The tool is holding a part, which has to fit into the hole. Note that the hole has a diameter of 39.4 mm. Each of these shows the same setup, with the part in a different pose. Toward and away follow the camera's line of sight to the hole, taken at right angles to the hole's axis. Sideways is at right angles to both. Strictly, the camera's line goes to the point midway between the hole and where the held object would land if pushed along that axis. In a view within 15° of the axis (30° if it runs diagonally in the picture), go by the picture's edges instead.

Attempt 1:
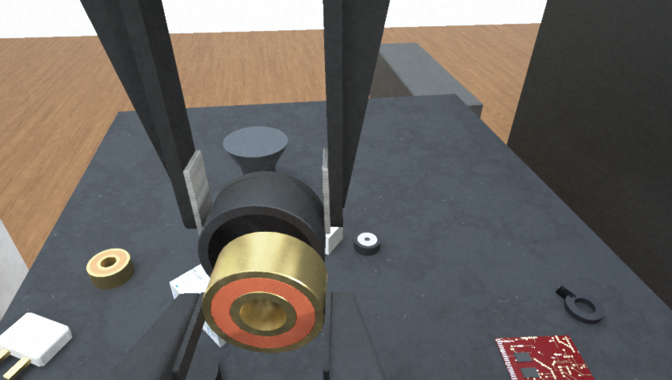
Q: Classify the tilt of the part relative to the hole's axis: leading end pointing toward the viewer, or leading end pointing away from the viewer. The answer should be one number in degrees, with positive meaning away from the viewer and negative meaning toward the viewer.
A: -2

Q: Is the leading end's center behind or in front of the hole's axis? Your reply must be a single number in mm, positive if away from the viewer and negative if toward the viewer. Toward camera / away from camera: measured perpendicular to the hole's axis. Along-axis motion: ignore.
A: -3

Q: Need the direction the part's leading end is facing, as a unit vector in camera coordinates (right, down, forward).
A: [0.03, -0.56, 0.83]

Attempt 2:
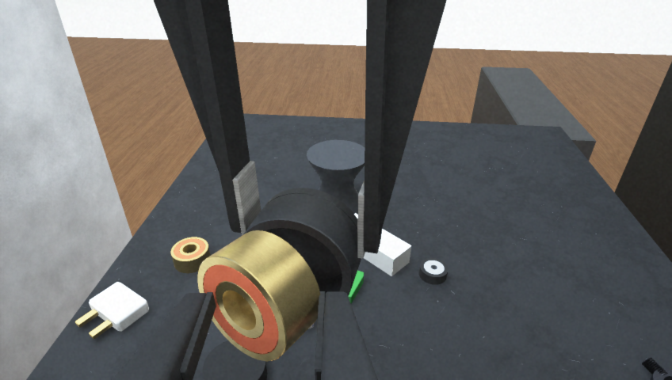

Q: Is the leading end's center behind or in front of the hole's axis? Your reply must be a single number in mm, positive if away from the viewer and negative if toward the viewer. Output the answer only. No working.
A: -8

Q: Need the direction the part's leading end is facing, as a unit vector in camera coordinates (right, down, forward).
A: [0.56, -0.38, 0.74]

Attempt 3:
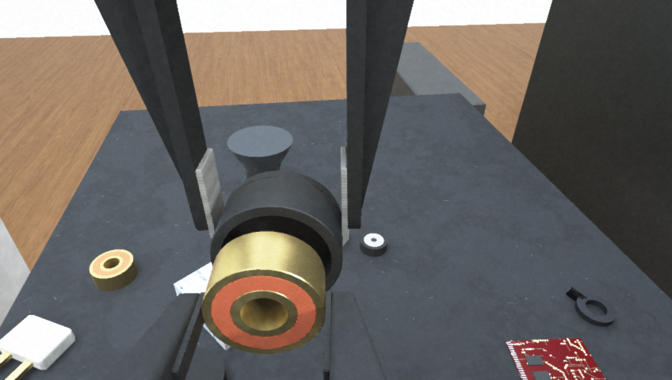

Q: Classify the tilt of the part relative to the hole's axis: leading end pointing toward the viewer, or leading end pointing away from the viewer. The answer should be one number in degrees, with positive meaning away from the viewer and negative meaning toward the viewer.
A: 1

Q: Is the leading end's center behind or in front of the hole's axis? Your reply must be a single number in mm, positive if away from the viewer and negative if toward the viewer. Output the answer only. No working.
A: 2

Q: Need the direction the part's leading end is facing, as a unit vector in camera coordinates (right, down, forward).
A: [-0.04, -0.53, 0.85]
